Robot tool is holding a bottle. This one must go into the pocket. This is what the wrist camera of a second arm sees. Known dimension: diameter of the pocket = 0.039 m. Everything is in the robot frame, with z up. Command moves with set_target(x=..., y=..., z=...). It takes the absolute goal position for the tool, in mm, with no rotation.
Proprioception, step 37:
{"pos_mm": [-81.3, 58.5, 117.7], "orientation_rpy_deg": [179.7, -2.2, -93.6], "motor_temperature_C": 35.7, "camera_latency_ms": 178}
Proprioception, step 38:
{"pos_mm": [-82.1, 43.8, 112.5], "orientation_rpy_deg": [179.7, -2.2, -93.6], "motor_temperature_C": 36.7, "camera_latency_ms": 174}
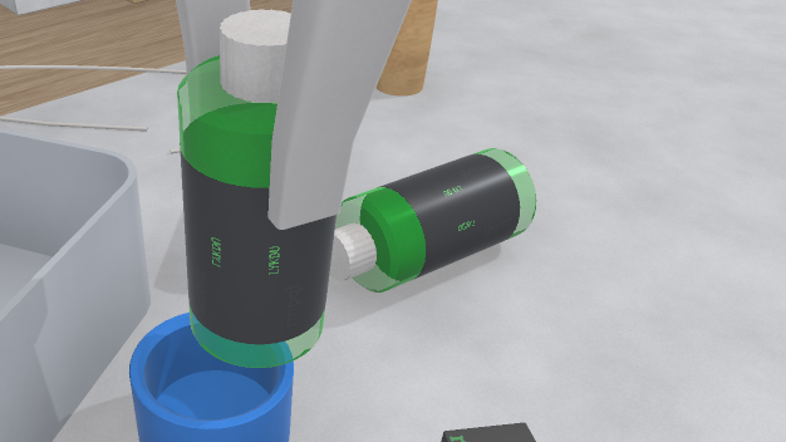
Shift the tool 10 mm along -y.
set_target(x=-82.1, y=33.8, z=112.5)
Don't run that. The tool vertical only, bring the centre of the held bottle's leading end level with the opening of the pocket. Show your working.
Now at [-82.1, 43.8, 112.5]
Move by [0.0, 0.0, -11.1]
x: -82.1 + 0.0 = -82.1
y: 43.8 + 0.0 = 43.8
z: 112.5 - 11.1 = 101.4
Answer: set_target(x=-82.1, y=43.8, z=101.4)
